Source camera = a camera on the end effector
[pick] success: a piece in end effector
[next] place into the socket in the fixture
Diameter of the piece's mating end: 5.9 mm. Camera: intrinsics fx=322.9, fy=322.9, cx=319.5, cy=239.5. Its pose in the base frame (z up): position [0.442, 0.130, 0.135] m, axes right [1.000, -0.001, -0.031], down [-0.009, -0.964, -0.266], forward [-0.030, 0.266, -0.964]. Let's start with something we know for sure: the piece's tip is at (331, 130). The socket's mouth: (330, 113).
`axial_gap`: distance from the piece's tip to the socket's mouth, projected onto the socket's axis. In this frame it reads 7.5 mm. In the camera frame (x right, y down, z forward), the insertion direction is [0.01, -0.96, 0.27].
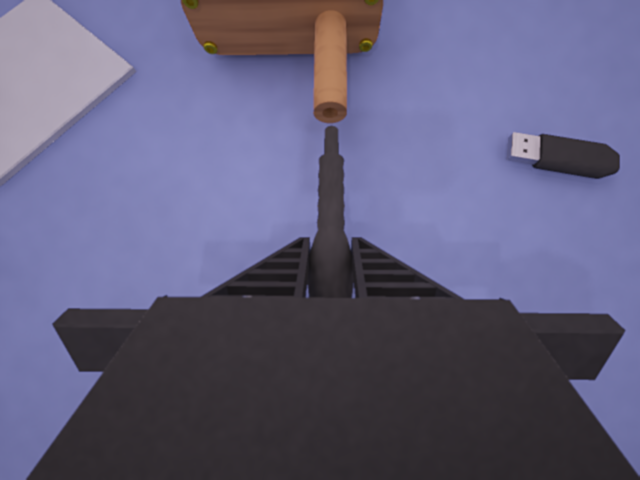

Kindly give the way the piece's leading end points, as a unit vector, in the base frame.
[0.02, 0.99, -0.12]
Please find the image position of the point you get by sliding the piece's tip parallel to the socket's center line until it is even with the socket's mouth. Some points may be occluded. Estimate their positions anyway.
(331, 114)
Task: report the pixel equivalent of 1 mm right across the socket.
2.4
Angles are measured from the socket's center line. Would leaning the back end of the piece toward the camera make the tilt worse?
Yes
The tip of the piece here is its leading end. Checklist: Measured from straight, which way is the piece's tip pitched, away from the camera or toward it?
The tip is pitched 7° away from the camera.
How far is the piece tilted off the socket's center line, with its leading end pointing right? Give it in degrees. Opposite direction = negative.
0
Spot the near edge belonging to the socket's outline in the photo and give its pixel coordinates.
(330, 107)
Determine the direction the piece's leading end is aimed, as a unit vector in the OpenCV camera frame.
[0.02, -0.92, 0.38]
